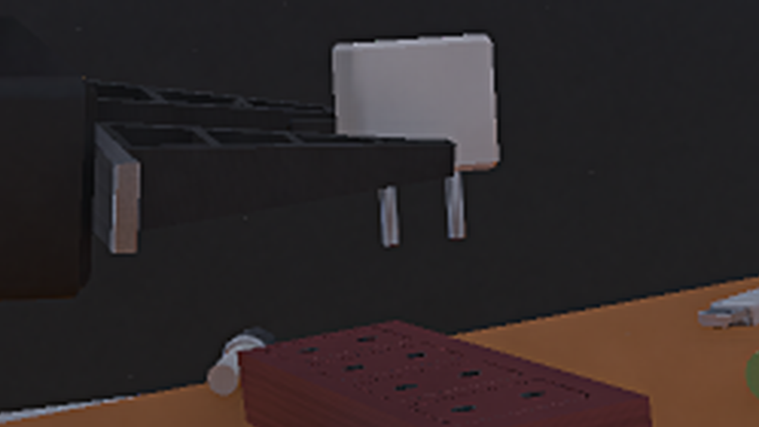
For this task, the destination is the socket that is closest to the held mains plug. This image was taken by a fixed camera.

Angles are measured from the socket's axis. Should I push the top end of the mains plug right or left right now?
Left
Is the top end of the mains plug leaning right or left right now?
Right
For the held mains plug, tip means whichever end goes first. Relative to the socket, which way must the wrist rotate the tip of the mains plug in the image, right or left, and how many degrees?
Right, 3 degrees
